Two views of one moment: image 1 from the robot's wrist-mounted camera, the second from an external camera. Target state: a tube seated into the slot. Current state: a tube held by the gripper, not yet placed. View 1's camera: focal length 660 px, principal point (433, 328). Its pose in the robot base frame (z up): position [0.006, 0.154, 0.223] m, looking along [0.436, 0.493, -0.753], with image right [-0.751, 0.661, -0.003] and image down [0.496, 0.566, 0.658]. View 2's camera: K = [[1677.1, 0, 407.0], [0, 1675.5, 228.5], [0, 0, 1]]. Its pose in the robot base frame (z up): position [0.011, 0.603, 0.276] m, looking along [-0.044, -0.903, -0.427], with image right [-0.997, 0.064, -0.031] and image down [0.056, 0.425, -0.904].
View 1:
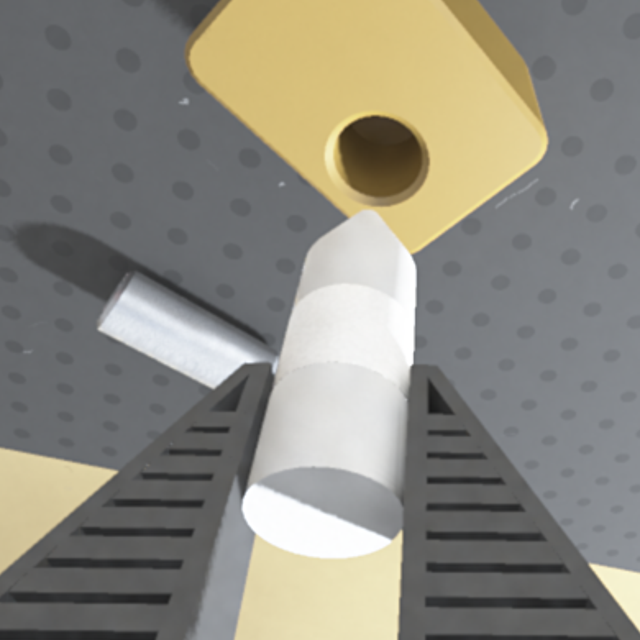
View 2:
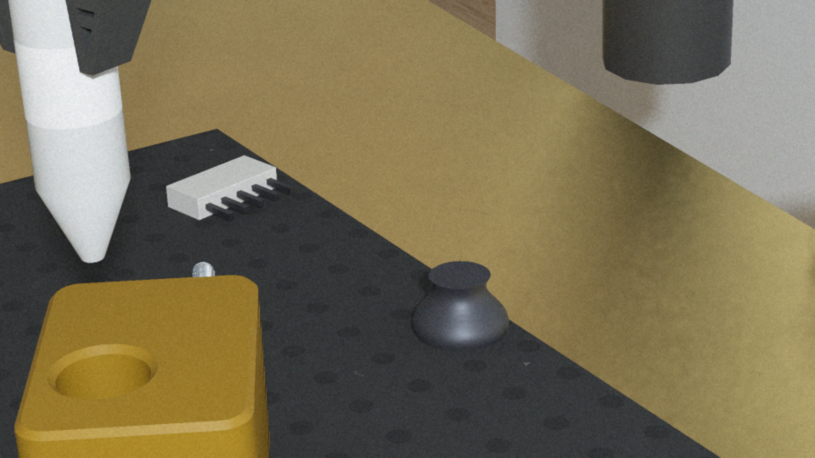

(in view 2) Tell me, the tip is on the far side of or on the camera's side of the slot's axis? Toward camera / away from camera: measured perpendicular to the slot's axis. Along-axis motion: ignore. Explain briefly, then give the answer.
View 2: tip at (92, 257), slot at (102, 370)
View 1: tip at (368, 220), slot at (377, 161)
Let g be the gap along the axis, d the offset away from view 2's camera, and s the offset to the right in view 2
s ≈ 1.2 mm
In view 2 it looks 29.6 mm out along the axis: 0.87 g + 0.49 d = 29.6
In view 1 it looks -0.3 mm across the axis (right is positive): -0.87 d + 0.49 s = -0.3
Solving: g = 33.4 mm, d = 1.0 mm
Final answer: far side
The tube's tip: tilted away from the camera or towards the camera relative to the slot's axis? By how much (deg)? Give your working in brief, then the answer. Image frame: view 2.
If it were straight, the tube would be seen about 65° from end-on
It's seen about 65° from end-on
Its rear end leans 65 - 65 = 0°
Final answer: 0°
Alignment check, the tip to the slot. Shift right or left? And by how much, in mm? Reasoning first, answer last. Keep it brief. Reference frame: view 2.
Tip at (92, 257), slot at (102, 370)
Gap along the axis ≈ 33.4 mm
Pushed straight in, it lands at (106, 368)
Its miss has a component of 4.4 px right
Scale that way ≈ 3.8 px/mm
Offset = 4.4 / 3.8 = 1.2 mm
Final answer: left, 1.2 mm
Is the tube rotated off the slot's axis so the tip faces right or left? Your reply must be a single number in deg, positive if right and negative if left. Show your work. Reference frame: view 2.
Tip at (92, 257)
50 mm back along its center line: (69, 76)
If it were straight, that would be at (70, 76)
The difference has a component of 1.1 px left
At about 4.12 px/mm, that's 1.1 / 4.12 = 0.3 mm
Its rear end leans asin(0.3 / 50) = 0° that way
Final answer: 0
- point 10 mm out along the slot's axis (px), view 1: (375, 178)
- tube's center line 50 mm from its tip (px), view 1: (346, 366)
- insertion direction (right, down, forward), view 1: [0.00, -0.66, 0.75]
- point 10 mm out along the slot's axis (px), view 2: (98, 338)
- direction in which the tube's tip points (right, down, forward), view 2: [0.04, 0.90, 0.43]
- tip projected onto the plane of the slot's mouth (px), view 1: (377, 156)
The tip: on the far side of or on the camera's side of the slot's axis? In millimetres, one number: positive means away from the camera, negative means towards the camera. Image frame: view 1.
-1.5
